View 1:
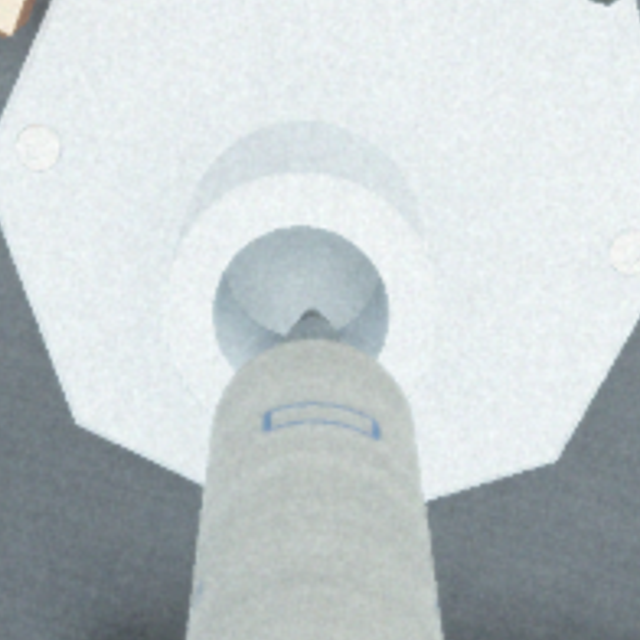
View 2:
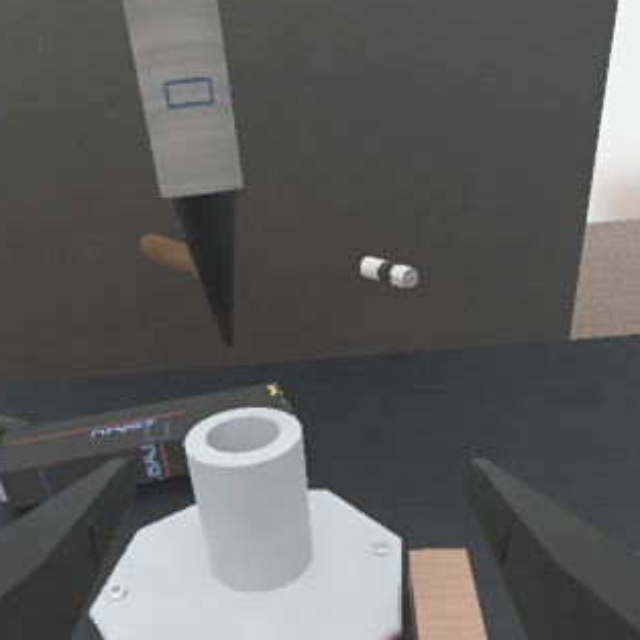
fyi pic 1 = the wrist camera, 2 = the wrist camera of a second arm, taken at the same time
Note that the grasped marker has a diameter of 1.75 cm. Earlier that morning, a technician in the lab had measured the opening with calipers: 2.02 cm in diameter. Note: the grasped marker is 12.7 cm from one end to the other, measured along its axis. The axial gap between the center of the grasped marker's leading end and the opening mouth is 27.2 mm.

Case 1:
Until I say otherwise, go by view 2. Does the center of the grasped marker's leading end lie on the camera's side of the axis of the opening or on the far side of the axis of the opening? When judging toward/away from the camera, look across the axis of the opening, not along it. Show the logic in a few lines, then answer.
View 2: leading end at (228, 346), opening at (243, 433)
View 1: leading end at (312, 316), opening at (301, 315)
Let g be the gap along the axis, d the offset away from view 2's camera, and s the offset to the right in view 2
s ≈ -0.3 mm
In view 2 it looks 21.0 mm out along the axis: 0.88 g + 0.47 d = 21.0
In view 1 it looks 0.1 mm out along the axis: 0.22 g + 0.97 d - 0.13 s = 0.1
Solving: g = 27.1 mm, d = -6.1 mm
=> Camera's side

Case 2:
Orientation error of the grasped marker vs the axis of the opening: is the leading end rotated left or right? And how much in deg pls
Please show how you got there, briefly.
Leading end at (228, 346)
50 mm back along its center line: (188, 107)
If it were straight, that would be at (192, 106)
The difference has a component of 4.5 px left
At about 5.04 px/mm, that's 4.5 / 5.04 = 0.9 mm
Its rear end leans asin(0.9 / 50) = 1° that way, so its leading end points right
=> 1 deg right

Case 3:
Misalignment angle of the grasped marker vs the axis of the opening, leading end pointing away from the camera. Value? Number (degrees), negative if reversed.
-5
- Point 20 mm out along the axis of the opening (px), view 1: (299, 358)
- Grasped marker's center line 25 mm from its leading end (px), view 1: (312, 401)
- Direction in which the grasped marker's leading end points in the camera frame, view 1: [0.00, -0.48, 0.88]
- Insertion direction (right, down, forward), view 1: [0.00, -0.41, 0.91]
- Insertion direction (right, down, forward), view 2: [0.08, 0.86, 0.50]
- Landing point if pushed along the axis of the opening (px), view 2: (243, 444)
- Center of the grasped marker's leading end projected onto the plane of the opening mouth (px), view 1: (312, 262)

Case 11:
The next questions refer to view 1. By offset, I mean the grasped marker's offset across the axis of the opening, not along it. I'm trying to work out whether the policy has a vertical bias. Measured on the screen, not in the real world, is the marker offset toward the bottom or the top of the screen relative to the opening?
Top

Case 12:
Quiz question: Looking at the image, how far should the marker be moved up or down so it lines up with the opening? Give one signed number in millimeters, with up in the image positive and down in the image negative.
-6.0 mm
